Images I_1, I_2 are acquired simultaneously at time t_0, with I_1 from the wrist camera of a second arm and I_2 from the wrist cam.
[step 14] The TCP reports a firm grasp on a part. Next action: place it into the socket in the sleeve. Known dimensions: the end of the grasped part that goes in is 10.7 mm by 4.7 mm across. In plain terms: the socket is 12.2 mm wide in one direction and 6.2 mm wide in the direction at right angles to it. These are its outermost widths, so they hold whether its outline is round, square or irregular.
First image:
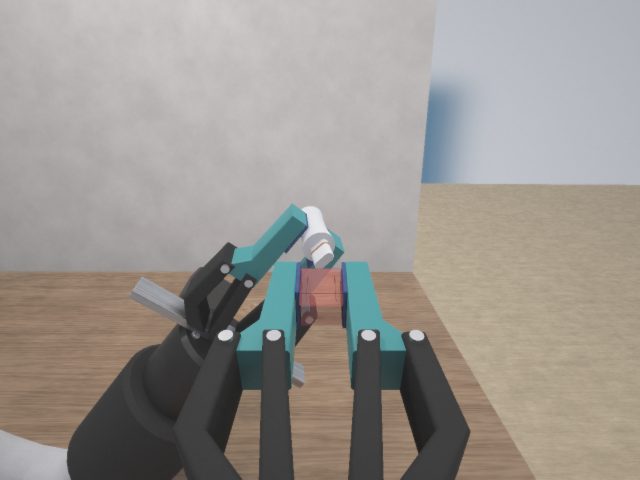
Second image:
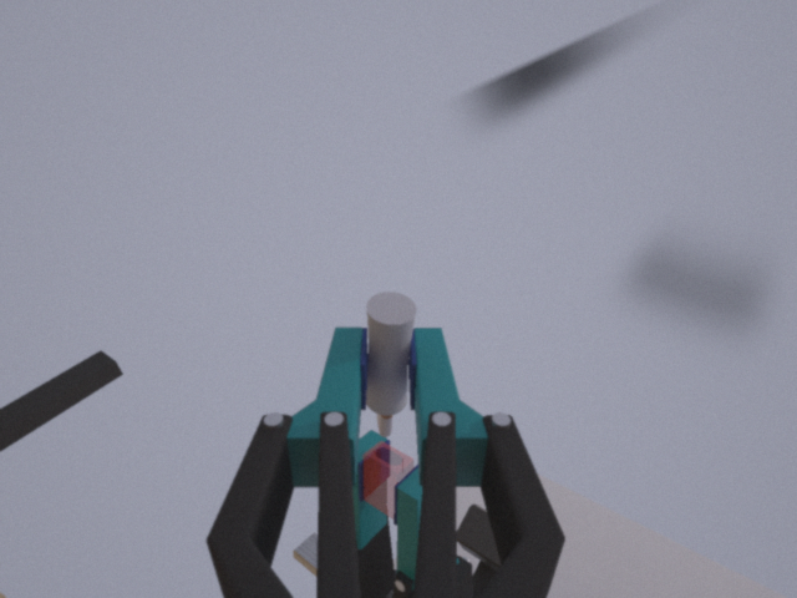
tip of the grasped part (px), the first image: [324, 261]
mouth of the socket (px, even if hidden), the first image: [321, 277]
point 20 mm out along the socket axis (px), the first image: [321, 252]
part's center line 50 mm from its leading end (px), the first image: [310, 222]
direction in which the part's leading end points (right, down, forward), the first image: [0.16, 0.39, -0.91]
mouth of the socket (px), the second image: [388, 456]
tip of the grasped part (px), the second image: [384, 426]
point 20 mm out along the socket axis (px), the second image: [388, 413]
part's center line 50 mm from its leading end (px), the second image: [390, 321]
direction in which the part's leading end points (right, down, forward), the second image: [-0.06, 0.82, 0.57]
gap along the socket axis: 14.2 mm
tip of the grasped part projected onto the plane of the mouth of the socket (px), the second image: [384, 455]
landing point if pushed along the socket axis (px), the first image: [324, 279]
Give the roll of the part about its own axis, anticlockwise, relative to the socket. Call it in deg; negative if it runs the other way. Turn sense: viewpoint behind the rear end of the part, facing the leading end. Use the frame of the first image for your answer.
-40
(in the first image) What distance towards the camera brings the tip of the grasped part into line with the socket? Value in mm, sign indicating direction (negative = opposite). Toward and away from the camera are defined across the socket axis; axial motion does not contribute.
1.0
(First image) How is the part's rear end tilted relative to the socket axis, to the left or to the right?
left
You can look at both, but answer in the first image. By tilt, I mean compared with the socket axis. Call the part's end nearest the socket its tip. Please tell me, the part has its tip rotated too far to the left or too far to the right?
Too far to the right.
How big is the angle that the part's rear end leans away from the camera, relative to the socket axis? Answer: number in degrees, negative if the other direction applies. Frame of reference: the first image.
8
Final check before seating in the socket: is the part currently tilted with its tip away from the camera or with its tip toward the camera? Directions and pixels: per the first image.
It is tilted with its tip 8° toward the camera.
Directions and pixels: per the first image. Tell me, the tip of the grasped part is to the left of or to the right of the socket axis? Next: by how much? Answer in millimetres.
right, 1.5 mm
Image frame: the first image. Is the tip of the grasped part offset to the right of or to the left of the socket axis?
right
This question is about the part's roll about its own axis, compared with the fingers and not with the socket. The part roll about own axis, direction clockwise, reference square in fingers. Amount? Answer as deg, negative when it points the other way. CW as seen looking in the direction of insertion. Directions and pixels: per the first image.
-10
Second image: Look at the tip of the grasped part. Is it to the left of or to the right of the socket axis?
left
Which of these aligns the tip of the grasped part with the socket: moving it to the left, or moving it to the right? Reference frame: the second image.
right
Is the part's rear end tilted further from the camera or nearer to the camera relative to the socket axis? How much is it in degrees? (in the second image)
nearer, 12 deg
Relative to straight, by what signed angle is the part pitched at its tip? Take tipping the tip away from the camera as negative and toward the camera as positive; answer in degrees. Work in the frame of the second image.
-12°
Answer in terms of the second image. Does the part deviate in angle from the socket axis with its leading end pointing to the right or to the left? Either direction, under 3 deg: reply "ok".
ok
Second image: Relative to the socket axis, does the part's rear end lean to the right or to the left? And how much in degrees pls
right, 2 deg
